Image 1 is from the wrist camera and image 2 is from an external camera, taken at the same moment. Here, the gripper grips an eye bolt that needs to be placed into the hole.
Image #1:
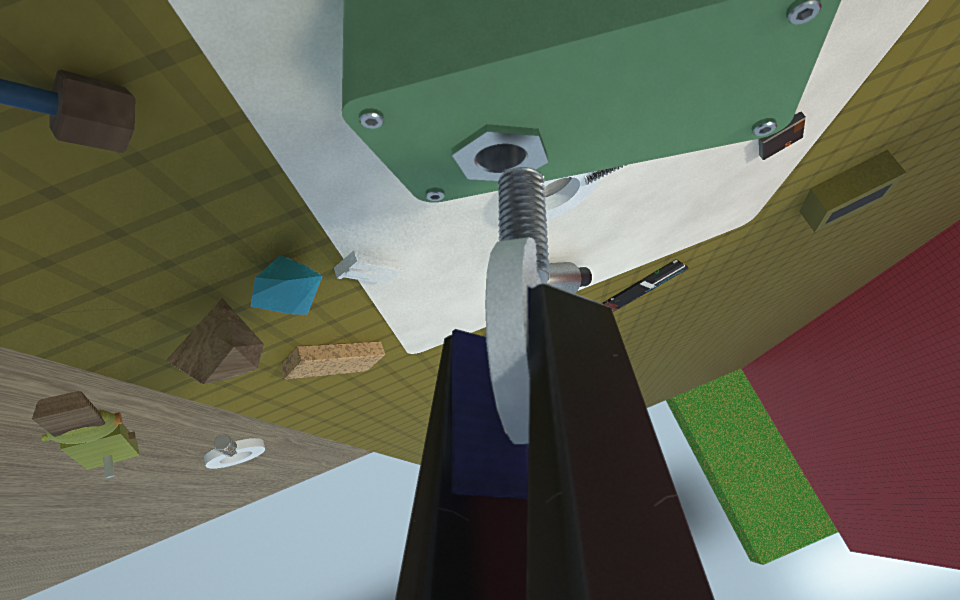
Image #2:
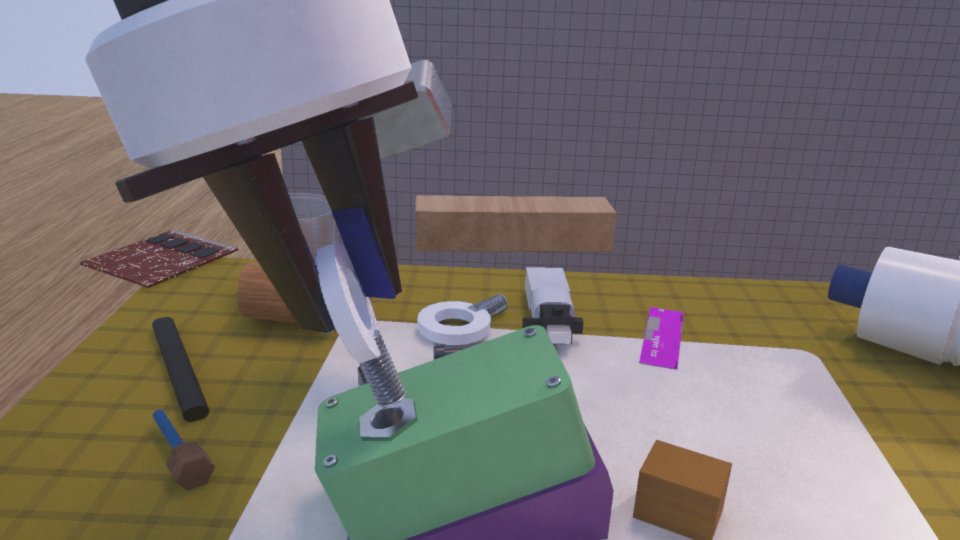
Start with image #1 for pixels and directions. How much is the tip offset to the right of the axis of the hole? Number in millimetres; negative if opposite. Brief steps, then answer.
Tip at (521, 180), hole at (501, 158)
Gap along the axis ≈ 5.9 mm
Pushed straight in, it lands at (518, 155)
Its miss has a component of 17.9 px right
Scale that way ≈ 4.67 px/mm
Offset = 17.9 / 4.67 = 3.8 mm
Final answer: 3.8
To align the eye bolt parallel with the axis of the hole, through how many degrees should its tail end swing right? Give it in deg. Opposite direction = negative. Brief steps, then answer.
Tip at (521, 180)
30 mm back along its center line: (525, 312)
If it were straight, that would be at (533, 317)
The difference has a component of 8.0 px left
At about 5.23 px/mm, that's 8.0 / 5.23 = 1.5 mm
Its tail end leans asin(1.5 / 30) = 3° that way, so its tip points right
Final answer: 3
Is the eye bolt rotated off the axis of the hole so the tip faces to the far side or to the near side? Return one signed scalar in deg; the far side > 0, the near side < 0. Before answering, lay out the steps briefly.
Tip at (521, 180)
30 mm back along its center line: (525, 312)
If it were straight, that would be at (533, 317)
The difference has a component of 4.7 px to the near side
At about 1.35 px/mm, that's 4.7 / 1.35 = 3.5 mm
Its tail end leans asin(3.5 / 30) = 7° that way, so its tip points to the far side
Final answer: 7
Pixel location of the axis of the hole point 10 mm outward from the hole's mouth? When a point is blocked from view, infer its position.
(504, 200)
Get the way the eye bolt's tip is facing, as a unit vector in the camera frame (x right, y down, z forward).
[0.00, -0.92, 0.40]
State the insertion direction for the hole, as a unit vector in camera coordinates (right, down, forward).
[-0.06, -0.95, 0.29]
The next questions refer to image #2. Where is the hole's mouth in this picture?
(387, 417)
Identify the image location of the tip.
(392, 399)
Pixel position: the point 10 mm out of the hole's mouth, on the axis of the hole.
(376, 392)
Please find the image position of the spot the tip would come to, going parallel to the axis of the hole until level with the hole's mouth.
(398, 413)
